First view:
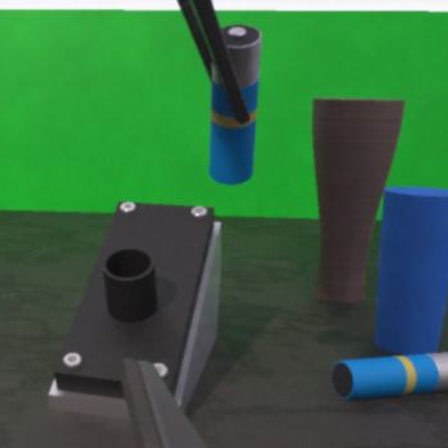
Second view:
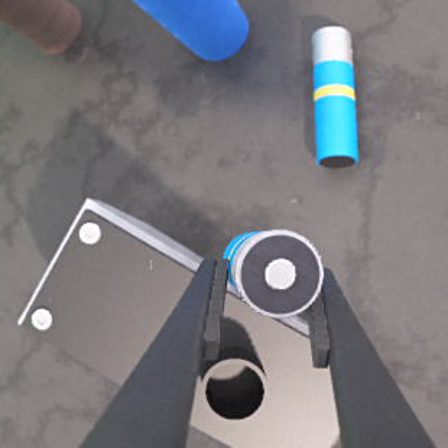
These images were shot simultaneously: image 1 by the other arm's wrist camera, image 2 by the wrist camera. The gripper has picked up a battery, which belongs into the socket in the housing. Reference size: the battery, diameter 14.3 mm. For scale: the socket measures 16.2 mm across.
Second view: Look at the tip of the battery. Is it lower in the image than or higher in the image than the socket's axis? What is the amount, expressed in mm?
higher, 37 mm

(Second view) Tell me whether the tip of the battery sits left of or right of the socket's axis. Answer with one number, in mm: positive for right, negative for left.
4

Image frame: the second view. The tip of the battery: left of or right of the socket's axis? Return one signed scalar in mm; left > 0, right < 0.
-4

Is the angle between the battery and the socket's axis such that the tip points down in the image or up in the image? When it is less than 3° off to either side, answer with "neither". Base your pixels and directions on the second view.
neither

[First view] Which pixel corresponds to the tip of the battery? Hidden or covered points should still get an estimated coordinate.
(230, 172)

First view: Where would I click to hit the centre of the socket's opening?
(128, 263)

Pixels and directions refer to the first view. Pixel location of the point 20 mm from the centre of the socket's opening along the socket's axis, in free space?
(123, 218)

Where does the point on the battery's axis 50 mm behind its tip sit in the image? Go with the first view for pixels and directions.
(237, 34)

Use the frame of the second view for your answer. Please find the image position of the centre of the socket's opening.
(234, 392)

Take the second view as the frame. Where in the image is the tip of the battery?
(253, 263)

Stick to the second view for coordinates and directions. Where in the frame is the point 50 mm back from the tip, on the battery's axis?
(280, 274)

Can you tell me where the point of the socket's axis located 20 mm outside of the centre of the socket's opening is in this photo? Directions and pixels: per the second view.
(236, 410)

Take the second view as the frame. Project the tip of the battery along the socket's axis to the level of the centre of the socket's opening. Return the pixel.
(249, 257)

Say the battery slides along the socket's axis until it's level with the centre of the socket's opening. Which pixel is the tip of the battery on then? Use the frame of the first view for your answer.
(230, 243)
